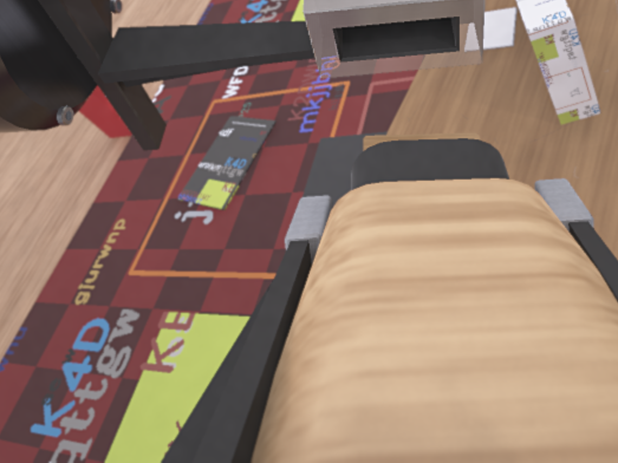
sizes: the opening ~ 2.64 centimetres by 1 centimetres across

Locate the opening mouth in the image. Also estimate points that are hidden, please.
[397, 40]
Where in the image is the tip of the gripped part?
[420, 148]
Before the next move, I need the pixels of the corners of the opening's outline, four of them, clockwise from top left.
[336, 30], [456, 18], [456, 49], [342, 60]
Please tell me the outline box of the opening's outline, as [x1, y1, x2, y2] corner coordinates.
[336, 18, 456, 60]
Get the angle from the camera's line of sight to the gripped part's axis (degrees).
44
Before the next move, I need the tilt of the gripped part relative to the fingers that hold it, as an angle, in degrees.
23
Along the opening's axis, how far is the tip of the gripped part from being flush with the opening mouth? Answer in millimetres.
18 mm
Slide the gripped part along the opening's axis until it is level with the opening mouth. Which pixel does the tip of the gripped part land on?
[413, 85]
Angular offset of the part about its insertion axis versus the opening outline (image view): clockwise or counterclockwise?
clockwise
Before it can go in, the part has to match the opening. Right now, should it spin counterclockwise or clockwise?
counterclockwise
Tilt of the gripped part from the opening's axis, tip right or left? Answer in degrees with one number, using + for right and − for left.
-2
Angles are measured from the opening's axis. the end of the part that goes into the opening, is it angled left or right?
left
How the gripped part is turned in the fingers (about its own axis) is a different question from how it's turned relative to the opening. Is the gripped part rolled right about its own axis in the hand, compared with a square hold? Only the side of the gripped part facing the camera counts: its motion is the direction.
yes
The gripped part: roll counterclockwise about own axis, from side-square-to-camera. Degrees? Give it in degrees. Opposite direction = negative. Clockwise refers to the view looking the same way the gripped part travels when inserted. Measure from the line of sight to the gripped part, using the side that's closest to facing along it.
-8
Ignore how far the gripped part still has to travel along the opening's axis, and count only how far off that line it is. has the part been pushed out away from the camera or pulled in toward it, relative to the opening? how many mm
pushed out away from the camera, 16 mm
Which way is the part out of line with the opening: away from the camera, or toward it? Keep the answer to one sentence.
It is out of line away from the camera.
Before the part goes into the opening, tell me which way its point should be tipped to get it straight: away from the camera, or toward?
Toward
